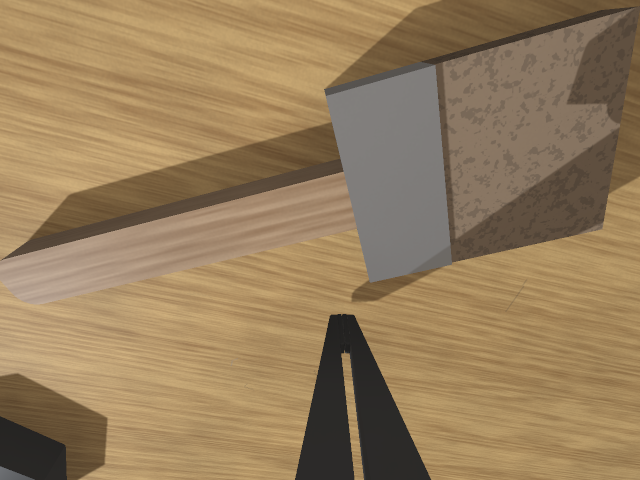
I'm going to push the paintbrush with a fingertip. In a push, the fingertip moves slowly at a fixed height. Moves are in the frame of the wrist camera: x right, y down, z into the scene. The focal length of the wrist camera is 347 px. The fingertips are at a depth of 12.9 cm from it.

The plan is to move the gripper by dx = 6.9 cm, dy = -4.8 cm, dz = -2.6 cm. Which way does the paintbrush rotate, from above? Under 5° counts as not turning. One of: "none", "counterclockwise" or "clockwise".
counterclockwise

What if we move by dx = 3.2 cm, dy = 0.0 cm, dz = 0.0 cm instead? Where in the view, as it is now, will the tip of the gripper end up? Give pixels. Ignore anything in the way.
(428, 318)
